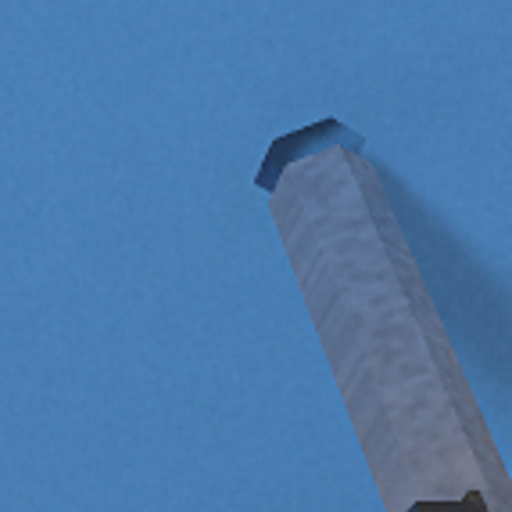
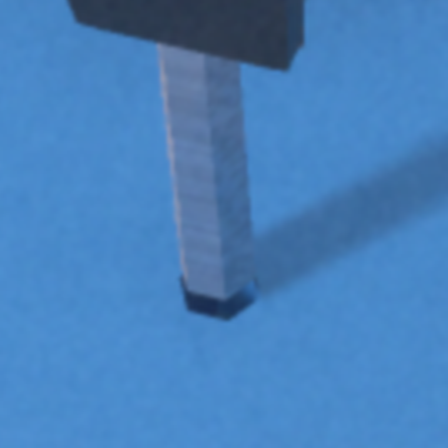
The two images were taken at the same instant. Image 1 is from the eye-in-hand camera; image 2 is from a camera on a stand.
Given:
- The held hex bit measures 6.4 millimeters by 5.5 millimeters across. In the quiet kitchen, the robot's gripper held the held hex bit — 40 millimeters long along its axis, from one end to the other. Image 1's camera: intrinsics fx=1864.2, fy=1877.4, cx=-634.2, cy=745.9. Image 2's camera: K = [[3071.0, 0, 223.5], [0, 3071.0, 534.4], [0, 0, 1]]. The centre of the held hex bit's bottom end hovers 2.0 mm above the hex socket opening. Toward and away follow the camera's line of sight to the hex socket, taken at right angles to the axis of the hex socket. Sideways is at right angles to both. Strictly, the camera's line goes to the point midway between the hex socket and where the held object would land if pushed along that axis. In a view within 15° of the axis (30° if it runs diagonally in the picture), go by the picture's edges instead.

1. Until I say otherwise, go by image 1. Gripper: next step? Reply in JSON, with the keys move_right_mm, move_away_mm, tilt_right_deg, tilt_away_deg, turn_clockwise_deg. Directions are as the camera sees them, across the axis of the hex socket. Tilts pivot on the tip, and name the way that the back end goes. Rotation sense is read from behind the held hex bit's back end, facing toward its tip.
{"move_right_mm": 0.0, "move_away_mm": 0.0, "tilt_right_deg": 0, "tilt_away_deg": 0, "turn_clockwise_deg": 0}
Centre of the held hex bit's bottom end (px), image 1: (317, 180)
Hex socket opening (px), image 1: (309, 161)
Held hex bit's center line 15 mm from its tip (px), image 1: (384, 342)
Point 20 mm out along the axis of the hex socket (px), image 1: (398, 379)
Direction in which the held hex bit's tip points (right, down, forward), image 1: [0.01, -0.83, 0.56]
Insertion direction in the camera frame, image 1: [0.01, -0.83, 0.56]
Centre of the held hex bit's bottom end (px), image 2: (218, 272)
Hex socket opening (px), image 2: (220, 287)
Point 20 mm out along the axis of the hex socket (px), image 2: (205, 121)
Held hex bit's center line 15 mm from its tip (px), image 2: (207, 148)
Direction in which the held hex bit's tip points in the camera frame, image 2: [0.06, 0.55, 0.83]
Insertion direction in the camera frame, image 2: [0.05, 0.55, 0.83]
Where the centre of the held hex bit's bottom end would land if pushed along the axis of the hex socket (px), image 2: (219, 287)
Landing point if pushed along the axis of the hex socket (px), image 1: (309, 160)
